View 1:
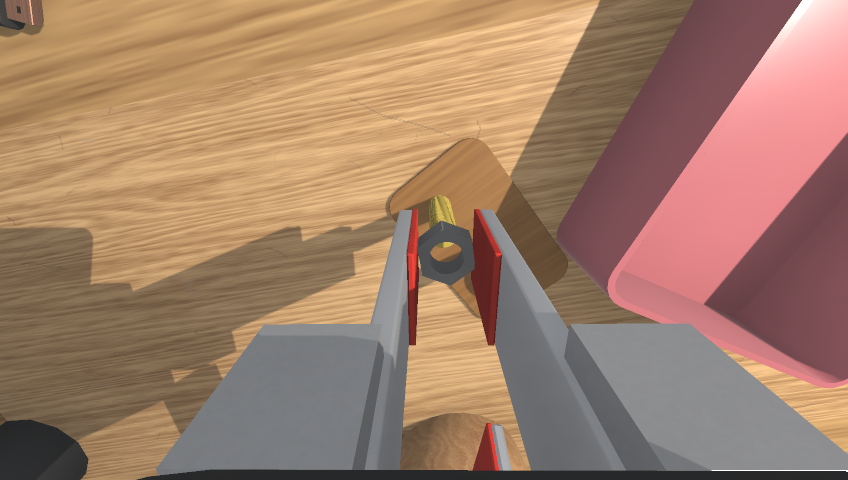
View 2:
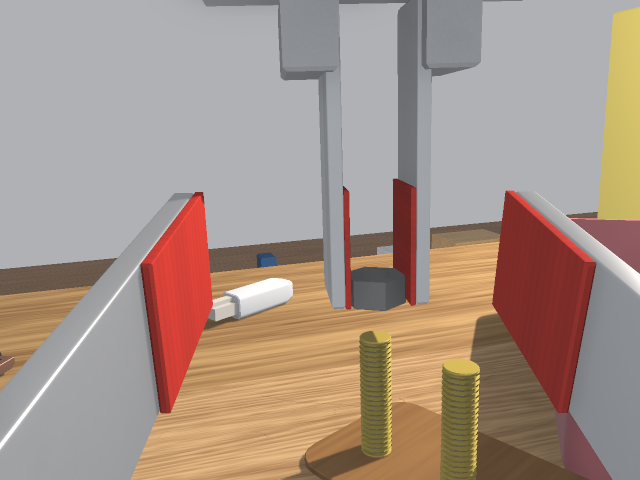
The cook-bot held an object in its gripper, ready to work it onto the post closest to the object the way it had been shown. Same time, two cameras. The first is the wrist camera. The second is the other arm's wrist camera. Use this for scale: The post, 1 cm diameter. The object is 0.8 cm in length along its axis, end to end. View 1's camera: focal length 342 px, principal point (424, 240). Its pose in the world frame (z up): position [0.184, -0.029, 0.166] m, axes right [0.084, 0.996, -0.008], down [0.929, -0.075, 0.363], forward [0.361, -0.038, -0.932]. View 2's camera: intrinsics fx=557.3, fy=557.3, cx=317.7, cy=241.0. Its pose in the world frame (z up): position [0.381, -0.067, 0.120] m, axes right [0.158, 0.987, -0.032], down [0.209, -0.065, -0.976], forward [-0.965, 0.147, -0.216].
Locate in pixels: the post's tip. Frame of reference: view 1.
(443, 235)

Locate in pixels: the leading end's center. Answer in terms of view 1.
(445, 247)

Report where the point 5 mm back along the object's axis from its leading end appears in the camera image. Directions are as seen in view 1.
(446, 253)

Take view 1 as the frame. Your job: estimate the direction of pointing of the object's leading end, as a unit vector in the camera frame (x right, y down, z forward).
[0.01, -0.36, 0.93]

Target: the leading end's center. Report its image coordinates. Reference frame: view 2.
(374, 301)

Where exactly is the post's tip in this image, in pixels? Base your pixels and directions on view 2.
(375, 336)

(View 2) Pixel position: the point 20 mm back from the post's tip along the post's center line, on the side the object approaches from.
(374, 272)

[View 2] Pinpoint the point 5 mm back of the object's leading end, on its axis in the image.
(374, 285)

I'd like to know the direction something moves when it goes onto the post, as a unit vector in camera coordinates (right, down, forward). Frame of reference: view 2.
[0.03, 0.98, 0.22]

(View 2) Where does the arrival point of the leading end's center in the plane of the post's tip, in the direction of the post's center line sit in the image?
(375, 336)

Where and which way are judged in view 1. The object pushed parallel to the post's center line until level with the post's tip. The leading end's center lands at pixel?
(443, 235)

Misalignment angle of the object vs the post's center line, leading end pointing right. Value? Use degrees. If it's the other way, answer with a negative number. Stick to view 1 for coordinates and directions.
0
